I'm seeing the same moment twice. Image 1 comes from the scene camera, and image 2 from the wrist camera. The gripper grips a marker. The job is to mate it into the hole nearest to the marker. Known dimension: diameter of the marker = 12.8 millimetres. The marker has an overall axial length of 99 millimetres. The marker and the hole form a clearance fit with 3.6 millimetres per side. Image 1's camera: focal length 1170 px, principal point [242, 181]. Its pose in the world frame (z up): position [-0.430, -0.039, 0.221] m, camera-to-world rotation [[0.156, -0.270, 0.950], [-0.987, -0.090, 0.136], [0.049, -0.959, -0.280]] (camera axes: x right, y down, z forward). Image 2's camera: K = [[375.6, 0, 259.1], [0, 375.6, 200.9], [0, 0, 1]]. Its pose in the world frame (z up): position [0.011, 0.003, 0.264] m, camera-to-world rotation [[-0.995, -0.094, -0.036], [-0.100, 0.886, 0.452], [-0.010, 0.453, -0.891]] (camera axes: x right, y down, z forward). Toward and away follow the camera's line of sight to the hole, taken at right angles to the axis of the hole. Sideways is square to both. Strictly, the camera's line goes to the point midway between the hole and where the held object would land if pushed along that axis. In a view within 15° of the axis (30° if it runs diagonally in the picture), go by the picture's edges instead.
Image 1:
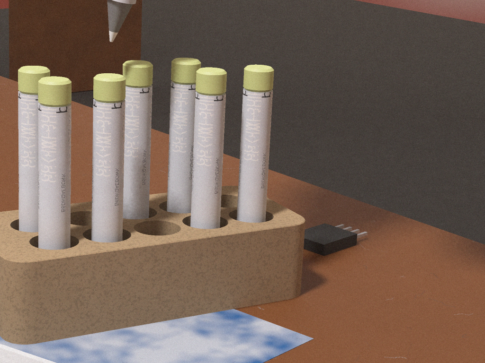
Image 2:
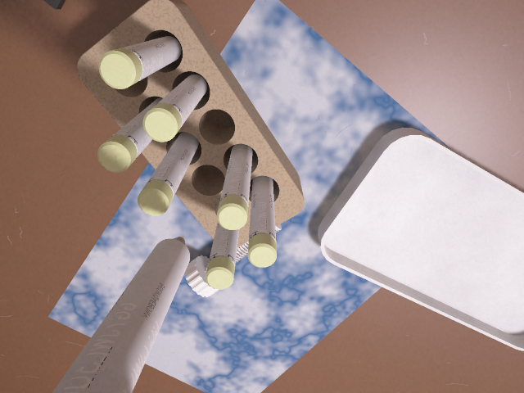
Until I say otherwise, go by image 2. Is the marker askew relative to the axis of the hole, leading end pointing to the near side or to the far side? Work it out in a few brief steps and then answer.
If it were straight, the marker would be seen about 34° from end-on
It's seen about 24° from end-on
Its back end leans 34 - 24 = 10° to the near side, so its leading end points to the far side
Answer: Far side

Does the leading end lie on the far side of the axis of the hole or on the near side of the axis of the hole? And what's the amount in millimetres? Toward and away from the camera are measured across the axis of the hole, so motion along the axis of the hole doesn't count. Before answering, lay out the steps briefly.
Image 2: leading end at [182, 237], hole at [208, 180]
Image 1: leading end at [111, 41], hole at [85, 218]
Let g be the gap along the axis, d the offset away from image 2's camera, and s the offset to the right in image 2
s ≈ -3.0 mm
In image 2 it looks 24.2 mm out along the axis: 0.42 g + 0.91 d + 0.01 s = 24.2
In image 1 it looks 72.8 mm out along the axis: 0.95 g + 0.16 d - 0.27 s = 72.8
Solving: g = 77.3 mm, d = -9.1 mm
Answer: Near side, 9.1 mm

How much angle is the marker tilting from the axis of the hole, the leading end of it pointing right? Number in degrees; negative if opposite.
4
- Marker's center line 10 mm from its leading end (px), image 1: [116, 18]
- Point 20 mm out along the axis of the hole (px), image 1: [85, 173]
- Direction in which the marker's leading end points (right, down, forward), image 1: [-0.24, 0.93, 0.28]
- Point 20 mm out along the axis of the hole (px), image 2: [203, 195]
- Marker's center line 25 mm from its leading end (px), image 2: [166, 265]
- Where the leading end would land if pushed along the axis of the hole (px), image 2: [208, 164]
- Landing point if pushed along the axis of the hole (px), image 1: [108, 220]
